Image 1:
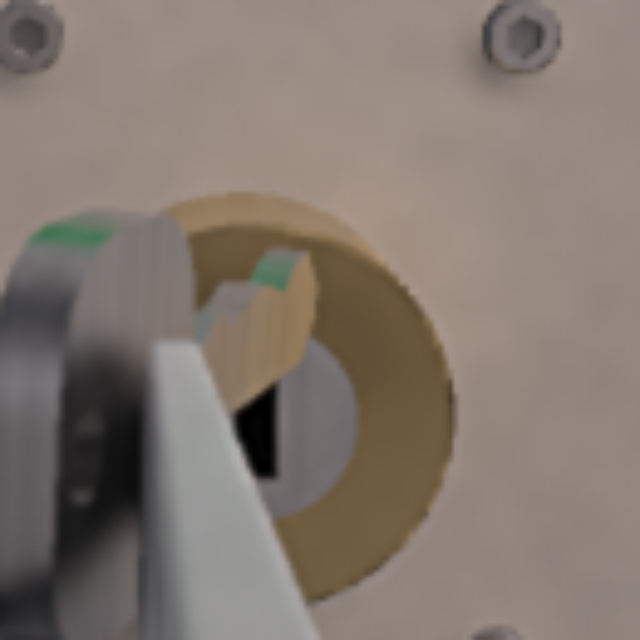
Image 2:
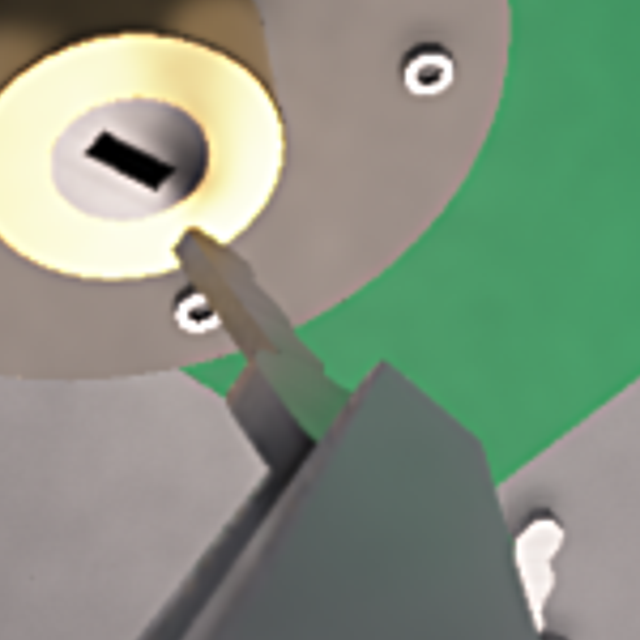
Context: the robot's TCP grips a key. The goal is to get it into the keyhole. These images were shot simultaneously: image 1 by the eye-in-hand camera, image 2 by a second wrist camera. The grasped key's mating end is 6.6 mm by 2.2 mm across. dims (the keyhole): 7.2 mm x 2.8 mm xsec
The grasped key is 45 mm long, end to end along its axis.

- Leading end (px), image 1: [298, 296]
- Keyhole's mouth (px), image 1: [255, 422]
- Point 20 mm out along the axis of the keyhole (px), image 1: [285, 516]
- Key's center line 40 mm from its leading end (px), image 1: [62, 446]
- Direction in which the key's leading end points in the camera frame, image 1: [0.36, -0.13, 0.92]
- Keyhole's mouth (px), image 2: [130, 161]
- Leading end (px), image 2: [197, 241]
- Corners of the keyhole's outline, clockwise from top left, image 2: [103, 129], [177, 168], [155, 191], [81, 153]
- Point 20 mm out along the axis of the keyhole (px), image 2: [144, 340]
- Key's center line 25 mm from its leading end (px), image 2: [308, 388]
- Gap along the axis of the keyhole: 2 mm
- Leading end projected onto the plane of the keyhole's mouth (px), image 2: [195, 222]
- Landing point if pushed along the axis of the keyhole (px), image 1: [294, 289]
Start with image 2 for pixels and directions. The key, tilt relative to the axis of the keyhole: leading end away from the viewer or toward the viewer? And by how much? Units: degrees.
Away, 14°
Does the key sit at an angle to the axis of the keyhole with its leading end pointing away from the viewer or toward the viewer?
Away
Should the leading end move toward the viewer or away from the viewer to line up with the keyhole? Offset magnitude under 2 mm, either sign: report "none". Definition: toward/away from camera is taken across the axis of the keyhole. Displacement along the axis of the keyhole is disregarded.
Toward
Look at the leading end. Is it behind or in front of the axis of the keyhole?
Behind
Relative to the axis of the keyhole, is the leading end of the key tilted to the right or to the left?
Left
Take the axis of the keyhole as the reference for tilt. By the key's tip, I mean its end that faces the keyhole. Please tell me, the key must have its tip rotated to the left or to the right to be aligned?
To the right.
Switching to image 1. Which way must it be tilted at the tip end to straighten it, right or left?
left
